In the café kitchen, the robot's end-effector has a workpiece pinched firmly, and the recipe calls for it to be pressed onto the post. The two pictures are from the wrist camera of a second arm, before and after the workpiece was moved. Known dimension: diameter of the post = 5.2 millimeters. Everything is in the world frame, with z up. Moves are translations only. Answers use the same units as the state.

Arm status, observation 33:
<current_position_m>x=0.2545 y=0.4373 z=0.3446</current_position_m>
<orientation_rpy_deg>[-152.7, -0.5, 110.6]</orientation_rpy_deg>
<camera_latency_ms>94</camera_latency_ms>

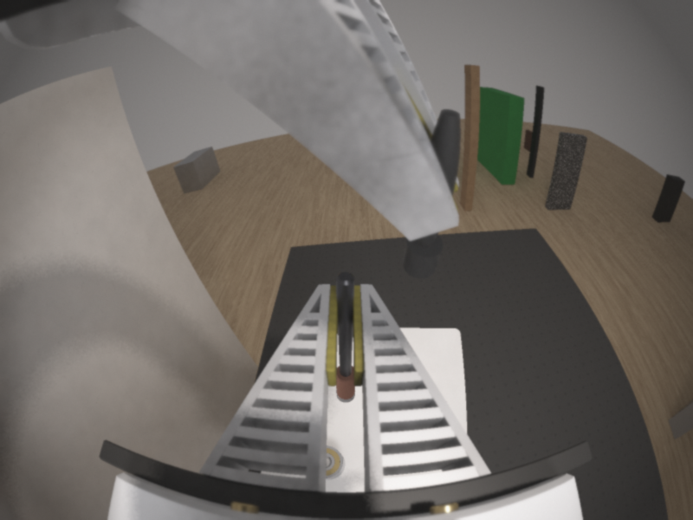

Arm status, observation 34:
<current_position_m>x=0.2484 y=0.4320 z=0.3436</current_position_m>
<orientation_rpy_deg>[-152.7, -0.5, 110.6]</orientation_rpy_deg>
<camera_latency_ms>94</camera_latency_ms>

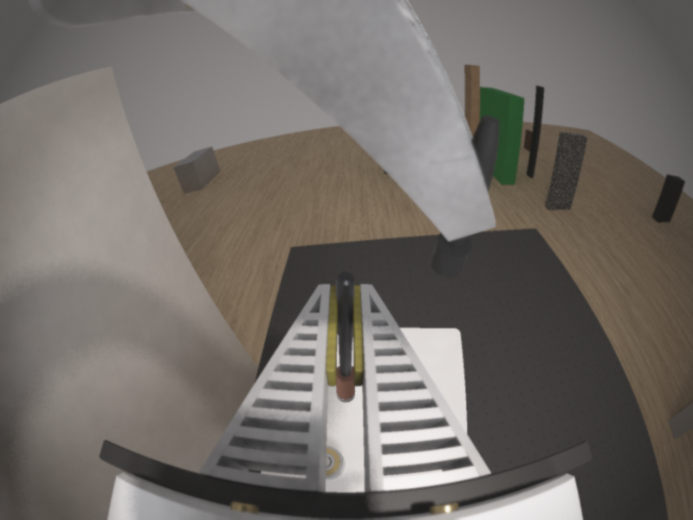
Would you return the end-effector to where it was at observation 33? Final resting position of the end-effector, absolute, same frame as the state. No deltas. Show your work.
Now at x=0.2484 y=0.4320 z=0.3436
Move by x=0.0061 y=0.0053 z=0.0010
x: 0.2484 + 0.0061 = 0.2545
y: 0.4320 + 0.0053 = 0.4373
z: 0.3436 + 0.0010 = 0.3446
Answer: x=0.2545 y=0.4373 z=0.3446
